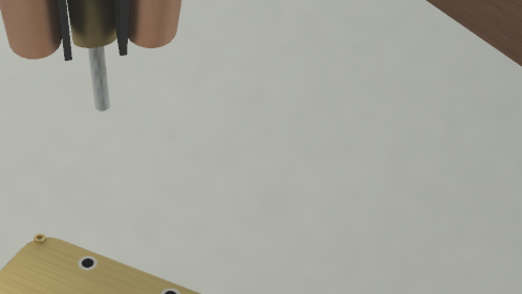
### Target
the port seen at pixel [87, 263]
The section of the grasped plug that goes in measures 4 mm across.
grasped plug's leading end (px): (102, 109)
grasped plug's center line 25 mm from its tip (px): (91, 6)
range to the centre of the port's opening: 17.8 cm
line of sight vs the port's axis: 43°
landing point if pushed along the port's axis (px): (111, 269)
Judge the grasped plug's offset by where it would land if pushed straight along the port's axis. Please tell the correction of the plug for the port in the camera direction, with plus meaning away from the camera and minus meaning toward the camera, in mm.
+4.0 mm
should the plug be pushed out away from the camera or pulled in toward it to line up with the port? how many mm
pushed out away from the camera, 4.0 mm
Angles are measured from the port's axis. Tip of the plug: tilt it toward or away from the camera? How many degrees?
Away, 2°
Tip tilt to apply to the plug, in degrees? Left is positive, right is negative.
+3°
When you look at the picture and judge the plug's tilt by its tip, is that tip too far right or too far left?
The tip is too far right.
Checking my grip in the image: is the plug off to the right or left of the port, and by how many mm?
Right, 8.6 mm
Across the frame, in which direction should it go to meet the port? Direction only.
left
